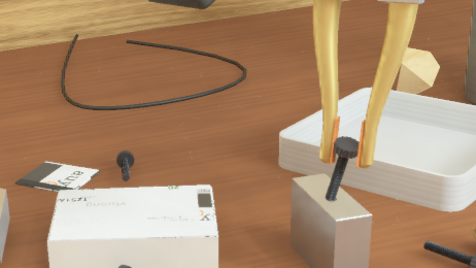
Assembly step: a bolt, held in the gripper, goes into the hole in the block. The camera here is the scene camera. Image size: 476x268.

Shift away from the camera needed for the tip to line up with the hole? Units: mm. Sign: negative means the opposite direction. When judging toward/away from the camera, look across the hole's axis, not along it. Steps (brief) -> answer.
Tip at (330, 198), hole at (331, 199)
Gap along the axis ≈ 9.5 mm
Pushed straight in, it lands at (329, 215)
Its miss has a component of 16.9 px toward the camera
Scale that way ≈ 0.87 px/mm
Offset = 16.9 / 0.87 = 19.4 mm
Answer: 19.4
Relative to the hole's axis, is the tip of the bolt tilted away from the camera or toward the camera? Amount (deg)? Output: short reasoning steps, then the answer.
If it were straight, the bolt would be seen about 65° from end-on
It's seen about 54° from end-on
Its tail end leans 65 - 54 = 11° toward the camera, so its tip points away from the camera
Answer: away, 11 deg
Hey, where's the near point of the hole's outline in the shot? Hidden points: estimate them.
(331, 201)
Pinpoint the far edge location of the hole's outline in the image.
(331, 196)
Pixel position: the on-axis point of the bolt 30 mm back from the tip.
(346, 147)
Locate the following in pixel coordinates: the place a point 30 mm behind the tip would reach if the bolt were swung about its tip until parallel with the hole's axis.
(332, 140)
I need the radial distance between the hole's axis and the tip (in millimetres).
19.4 mm
